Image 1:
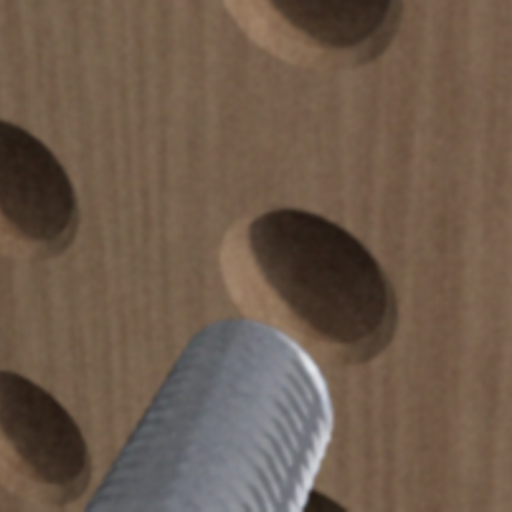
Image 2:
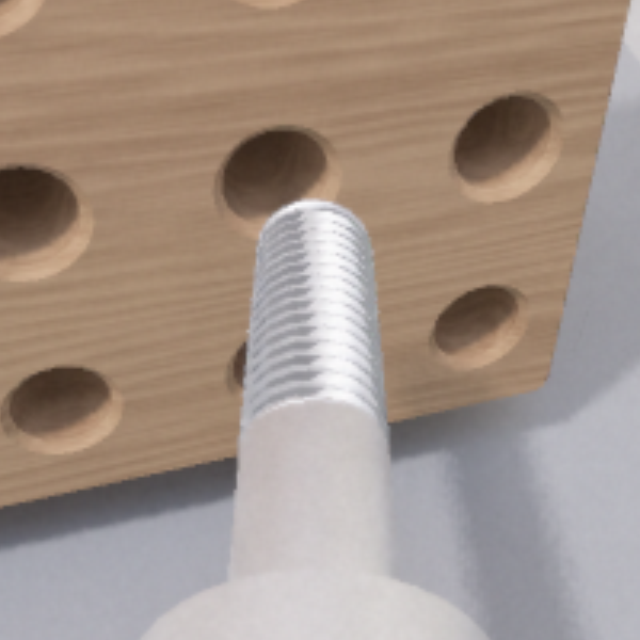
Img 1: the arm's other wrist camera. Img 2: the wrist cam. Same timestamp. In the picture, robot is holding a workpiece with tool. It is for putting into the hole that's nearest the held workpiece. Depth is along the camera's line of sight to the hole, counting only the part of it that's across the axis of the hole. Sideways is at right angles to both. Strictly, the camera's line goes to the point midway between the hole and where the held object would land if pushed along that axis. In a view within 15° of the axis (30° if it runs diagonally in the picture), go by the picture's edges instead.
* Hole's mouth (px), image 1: [306, 286]
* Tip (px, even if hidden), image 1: [254, 395]
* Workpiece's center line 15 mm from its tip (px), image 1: [222, 457]
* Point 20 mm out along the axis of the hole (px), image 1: [258, 392]
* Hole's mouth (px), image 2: [278, 184]
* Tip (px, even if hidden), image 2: [314, 247]
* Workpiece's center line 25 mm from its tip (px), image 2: [314, 335]
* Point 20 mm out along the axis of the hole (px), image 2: [309, 246]
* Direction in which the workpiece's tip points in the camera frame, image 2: [-0.01, -0.58, 0.81]
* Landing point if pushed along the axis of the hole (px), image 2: [283, 186]
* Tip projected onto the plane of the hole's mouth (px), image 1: [302, 289]
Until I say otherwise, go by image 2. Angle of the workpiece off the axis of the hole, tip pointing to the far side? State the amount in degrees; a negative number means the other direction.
11
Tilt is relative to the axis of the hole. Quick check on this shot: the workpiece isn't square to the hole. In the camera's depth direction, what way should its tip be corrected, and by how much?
Toward the camera, 11°
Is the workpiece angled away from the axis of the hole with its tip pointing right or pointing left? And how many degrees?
14° right
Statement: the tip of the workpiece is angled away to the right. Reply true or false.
true
